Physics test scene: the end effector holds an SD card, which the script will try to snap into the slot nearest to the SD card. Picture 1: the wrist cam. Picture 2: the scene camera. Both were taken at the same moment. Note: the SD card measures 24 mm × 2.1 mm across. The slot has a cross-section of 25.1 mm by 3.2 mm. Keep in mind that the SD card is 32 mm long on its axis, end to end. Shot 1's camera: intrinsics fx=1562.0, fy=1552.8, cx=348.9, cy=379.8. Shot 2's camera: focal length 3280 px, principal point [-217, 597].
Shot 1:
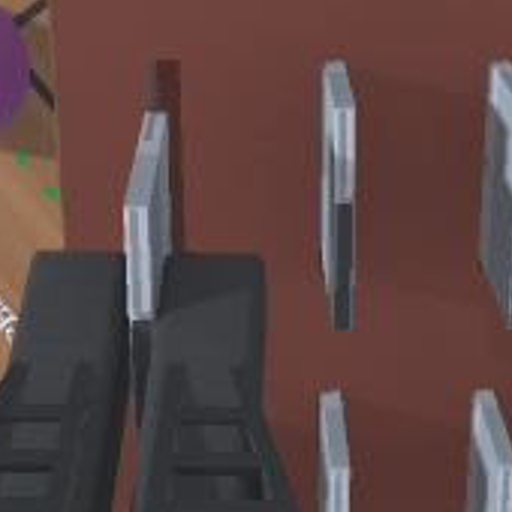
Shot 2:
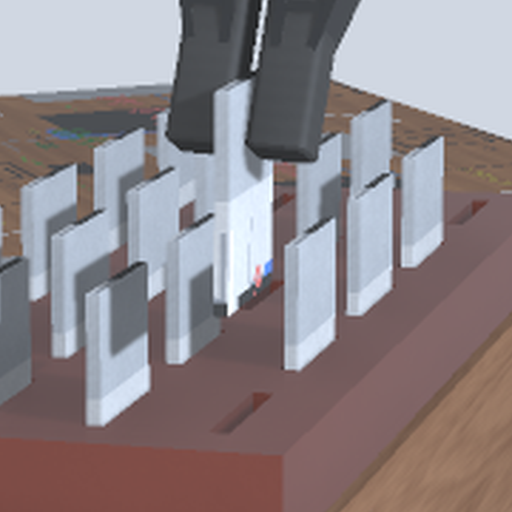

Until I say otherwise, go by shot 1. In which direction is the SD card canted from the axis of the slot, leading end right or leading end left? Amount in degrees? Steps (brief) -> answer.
Leading end at [161, 221]
30 mm back along its center line: [143, 332]
If it were straight, that would be at [145, 332]
The difference has a component of 1.3 px left
At about 11.74 px/mm, that's 1.3 / 11.74 = 0.1 mm
Its tail end leans asin(0.1 / 30) = 0° that way
Answer: 0°
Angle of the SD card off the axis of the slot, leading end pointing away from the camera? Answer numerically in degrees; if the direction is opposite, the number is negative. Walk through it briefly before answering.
Leading end at [161, 221]
30 mm back along its center line: [143, 332]
If it were straight, that would be at [145, 332]
The difference has a component of 0.3 px away from the camera
At about 10.65 px/mm, that's 0.3 / 10.65 = 0.0 mm
Its tail end leans asin(0.0 / 30) = 0° that way
Answer: 0
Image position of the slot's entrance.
[168, 169]
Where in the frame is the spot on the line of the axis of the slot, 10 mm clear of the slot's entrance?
[164, 196]
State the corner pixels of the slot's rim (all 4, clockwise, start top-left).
[149, 59], [179, 59], [186, 273], [158, 273]
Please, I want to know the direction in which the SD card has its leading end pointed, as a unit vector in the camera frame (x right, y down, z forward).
[-0.06, -0.41, 0.91]
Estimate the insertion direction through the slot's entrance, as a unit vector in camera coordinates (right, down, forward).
[-0.06, -0.41, 0.91]
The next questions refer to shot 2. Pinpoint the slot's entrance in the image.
[241, 412]
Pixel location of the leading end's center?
[243, 300]
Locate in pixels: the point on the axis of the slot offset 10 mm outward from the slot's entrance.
[241, 345]
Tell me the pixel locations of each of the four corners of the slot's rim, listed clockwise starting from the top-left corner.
[207, 432], [253, 392], [274, 393], [229, 433]
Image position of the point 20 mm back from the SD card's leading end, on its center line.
[244, 162]
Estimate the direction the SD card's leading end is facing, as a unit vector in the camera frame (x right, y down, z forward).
[0.03, 0.96, 0.29]
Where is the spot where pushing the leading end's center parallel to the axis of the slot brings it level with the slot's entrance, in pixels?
[242, 411]
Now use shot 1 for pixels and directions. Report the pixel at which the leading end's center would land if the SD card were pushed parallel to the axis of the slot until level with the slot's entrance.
[168, 174]
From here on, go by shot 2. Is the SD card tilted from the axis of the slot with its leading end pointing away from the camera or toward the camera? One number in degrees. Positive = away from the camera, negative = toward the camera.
0
